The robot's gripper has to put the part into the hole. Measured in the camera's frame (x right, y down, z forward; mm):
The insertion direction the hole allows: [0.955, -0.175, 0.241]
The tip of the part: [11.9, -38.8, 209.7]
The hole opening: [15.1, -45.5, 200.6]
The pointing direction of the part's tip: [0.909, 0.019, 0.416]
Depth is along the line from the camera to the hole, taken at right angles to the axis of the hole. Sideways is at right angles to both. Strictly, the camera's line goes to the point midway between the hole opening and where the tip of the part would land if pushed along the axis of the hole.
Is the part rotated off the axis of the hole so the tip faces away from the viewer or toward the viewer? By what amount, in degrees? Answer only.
away, 9 deg
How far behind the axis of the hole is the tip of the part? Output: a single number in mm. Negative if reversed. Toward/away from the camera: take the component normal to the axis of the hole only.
8.4
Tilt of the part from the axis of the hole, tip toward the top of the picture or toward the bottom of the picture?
down
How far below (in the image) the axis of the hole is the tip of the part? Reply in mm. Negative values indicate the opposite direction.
7.8
